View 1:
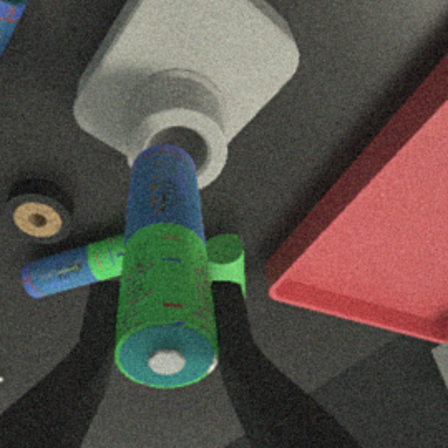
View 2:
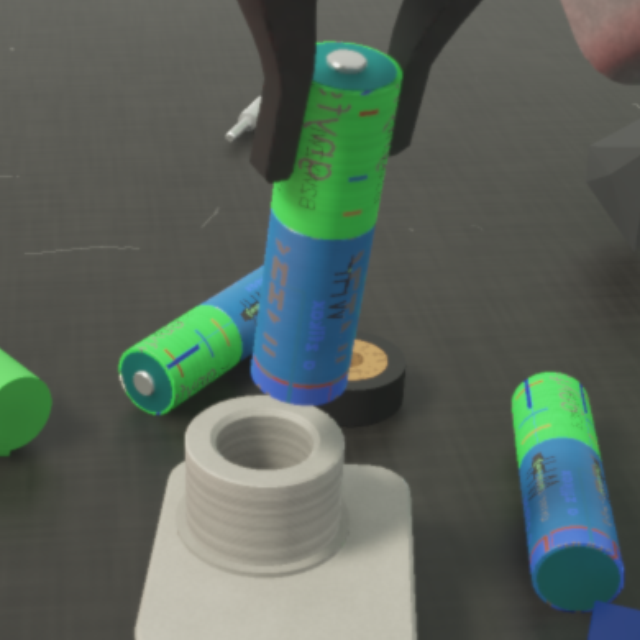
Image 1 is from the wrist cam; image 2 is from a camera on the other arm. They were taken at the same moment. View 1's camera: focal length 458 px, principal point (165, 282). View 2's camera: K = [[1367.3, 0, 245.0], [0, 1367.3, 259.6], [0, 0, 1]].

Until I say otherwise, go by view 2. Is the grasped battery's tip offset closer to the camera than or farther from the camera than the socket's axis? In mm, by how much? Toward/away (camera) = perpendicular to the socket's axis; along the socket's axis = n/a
closer, 1.7 mm
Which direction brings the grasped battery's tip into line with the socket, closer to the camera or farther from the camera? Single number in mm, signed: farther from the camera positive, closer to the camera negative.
1.7
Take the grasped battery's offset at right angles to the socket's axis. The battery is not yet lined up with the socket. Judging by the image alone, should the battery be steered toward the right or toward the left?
Toward the left
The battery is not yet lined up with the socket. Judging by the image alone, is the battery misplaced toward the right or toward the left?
Toward the right
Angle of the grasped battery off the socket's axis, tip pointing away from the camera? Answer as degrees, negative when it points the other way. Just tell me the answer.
8
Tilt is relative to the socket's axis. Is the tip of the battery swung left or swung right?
It's swung left.
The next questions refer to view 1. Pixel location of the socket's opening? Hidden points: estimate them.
(176, 155)
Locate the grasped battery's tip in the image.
(163, 174)
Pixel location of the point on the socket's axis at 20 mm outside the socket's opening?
(178, 198)
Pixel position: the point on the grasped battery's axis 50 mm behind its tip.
(165, 298)
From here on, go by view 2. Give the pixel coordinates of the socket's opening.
(264, 437)
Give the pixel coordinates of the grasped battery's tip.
(299, 375)
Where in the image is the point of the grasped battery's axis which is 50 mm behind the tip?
(334, 145)
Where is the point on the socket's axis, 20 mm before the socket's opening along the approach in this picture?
(267, 349)
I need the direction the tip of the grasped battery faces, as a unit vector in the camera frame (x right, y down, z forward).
[-0.09, 0.82, 0.57]
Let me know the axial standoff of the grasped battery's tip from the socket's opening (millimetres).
15.6 mm
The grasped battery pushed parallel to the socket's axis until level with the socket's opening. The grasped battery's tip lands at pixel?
(296, 443)
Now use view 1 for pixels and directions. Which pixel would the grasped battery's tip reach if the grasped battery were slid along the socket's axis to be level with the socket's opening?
(163, 142)
